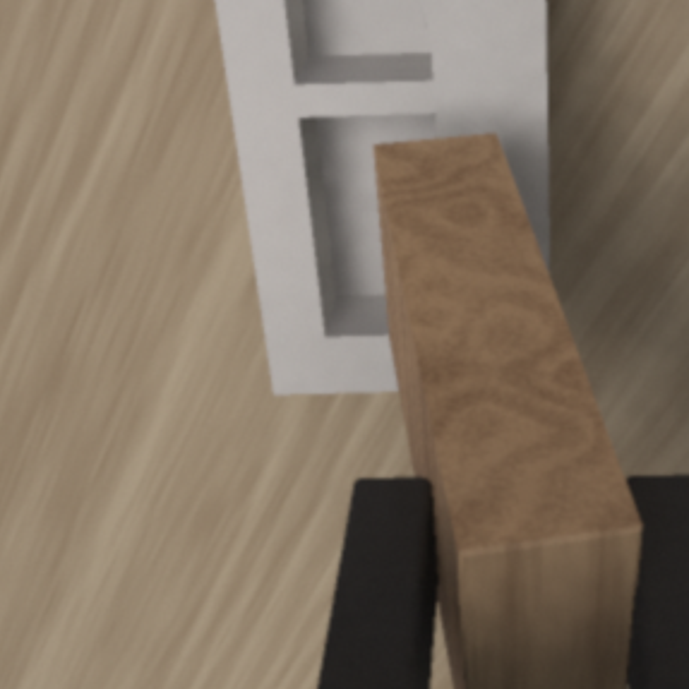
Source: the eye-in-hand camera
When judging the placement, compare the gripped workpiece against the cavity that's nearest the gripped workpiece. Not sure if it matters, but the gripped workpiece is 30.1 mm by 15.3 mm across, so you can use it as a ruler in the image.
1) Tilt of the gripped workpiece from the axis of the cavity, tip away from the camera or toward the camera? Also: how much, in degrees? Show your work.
Tip at (439, 241)
50 mm back along its center line: (509, 506)
If it were straight, that would be at (414, 448)
The difference has a component of 48.5 px away from the camera
At about 8.48 px/mm, that's 48.5 / 8.48 = 5.7 mm
Its tail end leans asin(5.7 / 50) = 7° that way, so its tip points toward the camera
Answer: toward, 7 degrees

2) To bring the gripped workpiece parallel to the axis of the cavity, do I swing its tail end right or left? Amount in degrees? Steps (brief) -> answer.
Tip at (439, 241)
50 mm back along its center line: (509, 506)
If it were straight, that would be at (414, 448)
The difference has a component of 106.6 px right
At about 10.16 px/mm, that's 106.6 / 10.16 = 10.5 mm
Its tail end leans asin(10.5 / 50) = 12° that way, so its tip points left
Answer: left, 12 degrees

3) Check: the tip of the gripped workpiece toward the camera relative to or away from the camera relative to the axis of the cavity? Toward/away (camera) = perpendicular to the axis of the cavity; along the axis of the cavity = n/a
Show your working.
Tip at (439, 241), cavity at (377, 230)
Gap along the axis ≈ 12.7 mm
Pushed straight in, it lands at (444, 204)
Its miss has a component of 38.2 px toward the camera
Scale that way ≈ 6.65 px/mm
Offset = 38.2 / 6.65 = 5.7 mm
Answer: toward

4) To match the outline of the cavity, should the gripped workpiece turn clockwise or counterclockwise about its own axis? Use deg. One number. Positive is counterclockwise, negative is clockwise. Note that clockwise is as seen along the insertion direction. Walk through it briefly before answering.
Across its tip, its midline runs from (381, 247) to (497, 235)
Matched to the cavity, that would run from (381, 247) to (497, 234)
So it's rolled about 1° clockwise
Answer: 1

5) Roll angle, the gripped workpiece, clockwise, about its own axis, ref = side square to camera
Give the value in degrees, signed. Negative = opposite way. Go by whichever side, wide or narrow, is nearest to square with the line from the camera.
10

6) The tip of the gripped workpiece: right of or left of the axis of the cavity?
right

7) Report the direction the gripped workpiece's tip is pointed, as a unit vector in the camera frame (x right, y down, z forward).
[-0.18, -0.63, 0.75]
